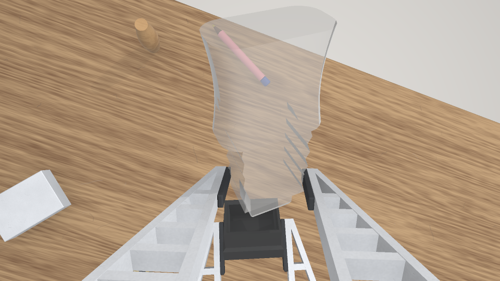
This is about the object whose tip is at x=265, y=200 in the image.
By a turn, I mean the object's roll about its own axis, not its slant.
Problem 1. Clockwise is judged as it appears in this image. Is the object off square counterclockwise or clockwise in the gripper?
Counterclockwise
